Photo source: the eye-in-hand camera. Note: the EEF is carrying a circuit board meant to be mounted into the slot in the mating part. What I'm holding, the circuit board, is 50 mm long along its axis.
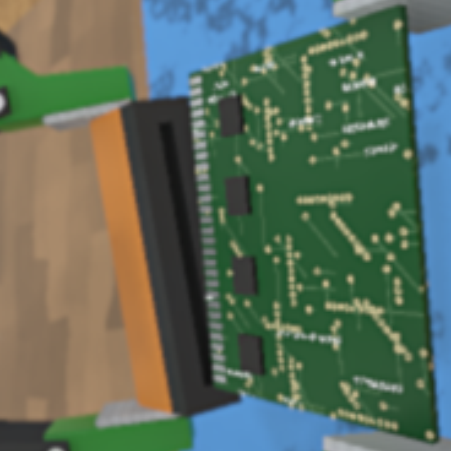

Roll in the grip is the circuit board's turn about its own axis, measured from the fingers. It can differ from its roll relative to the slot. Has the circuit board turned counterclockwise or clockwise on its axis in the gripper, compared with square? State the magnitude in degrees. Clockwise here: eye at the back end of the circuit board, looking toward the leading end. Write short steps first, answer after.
Across its leading end, its midline runs from (191, 78) to (217, 381)
Square in the fingers, that would run from (208, 80) to (199, 383)
So it's rolled about 8° counterclockwise
Final answer: counterclockwise, 8 degrees
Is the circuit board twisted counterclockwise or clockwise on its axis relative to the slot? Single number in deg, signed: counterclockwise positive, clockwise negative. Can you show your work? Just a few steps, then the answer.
Across its leading end, its midline runs from (191, 78) to (217, 381)
Matched to the slot, that would run from (183, 79) to (224, 379)
So it's rolled about 3° clockwise
Final answer: -3
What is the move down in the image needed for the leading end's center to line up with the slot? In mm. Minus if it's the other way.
+4.3
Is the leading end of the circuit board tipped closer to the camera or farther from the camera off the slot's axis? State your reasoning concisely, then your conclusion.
Leading end at (204, 231)
50 mm back along its center line: (419, 225)
If it were straight, that would be at (405, 203)
The difference has a component of 11.7 px farther from the camera
At about 5.52 px/mm, that's 11.7 / 5.52 = 2.1 mm
Its back end leans asin(2.1 / 50) = 2° that way, so its leading end points closer to the camera
Final answer: closer
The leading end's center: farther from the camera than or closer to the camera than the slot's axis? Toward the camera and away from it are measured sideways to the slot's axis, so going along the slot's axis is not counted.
closer
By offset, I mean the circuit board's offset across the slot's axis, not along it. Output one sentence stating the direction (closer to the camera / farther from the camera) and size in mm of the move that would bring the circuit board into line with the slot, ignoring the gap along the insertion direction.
Move it 14.5 mm farther from the camera.
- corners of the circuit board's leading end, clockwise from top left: (187, 78), (194, 78), (220, 380), (213, 382)
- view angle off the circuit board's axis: 35 degrees
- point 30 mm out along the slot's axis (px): (267, 246)
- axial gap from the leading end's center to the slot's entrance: 30.6 mm
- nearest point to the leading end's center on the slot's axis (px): (269, 246)
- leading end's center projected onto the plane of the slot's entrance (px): (130, 241)
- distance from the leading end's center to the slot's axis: 15.2 mm
